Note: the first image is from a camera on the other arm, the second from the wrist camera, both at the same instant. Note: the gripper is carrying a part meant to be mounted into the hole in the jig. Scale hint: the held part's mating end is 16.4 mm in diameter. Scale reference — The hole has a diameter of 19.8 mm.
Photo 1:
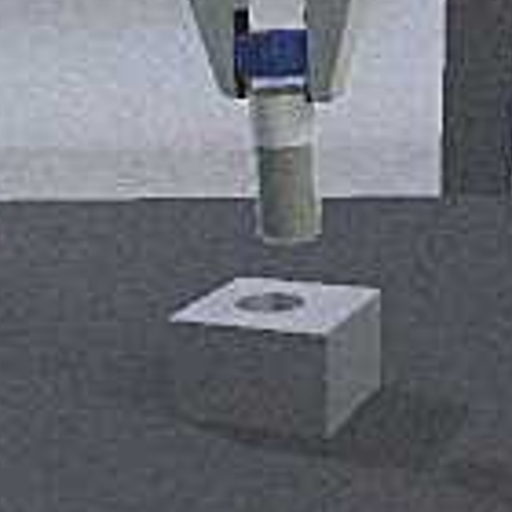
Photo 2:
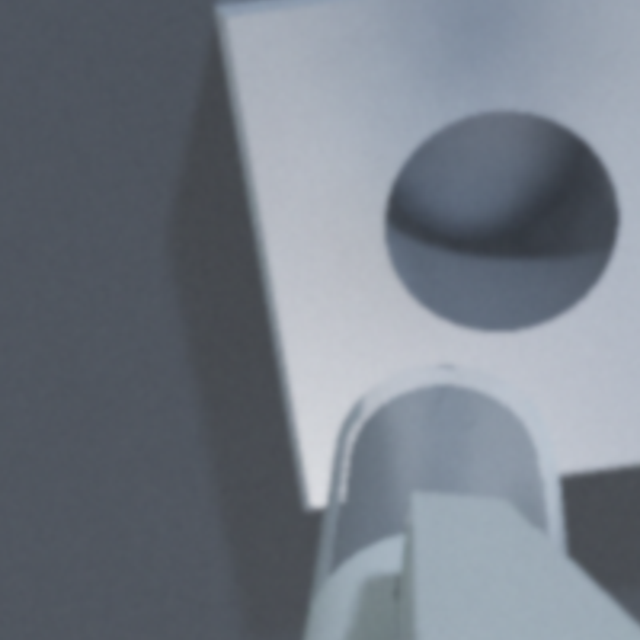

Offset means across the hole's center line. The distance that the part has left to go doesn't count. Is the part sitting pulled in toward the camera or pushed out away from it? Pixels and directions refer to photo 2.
Pushed out away from the camera, 9.3 mm.
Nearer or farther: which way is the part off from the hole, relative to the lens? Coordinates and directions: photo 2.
Farther
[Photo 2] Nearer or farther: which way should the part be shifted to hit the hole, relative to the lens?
Nearer
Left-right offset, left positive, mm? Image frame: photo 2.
7.7 mm
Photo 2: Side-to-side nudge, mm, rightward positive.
7.7 mm
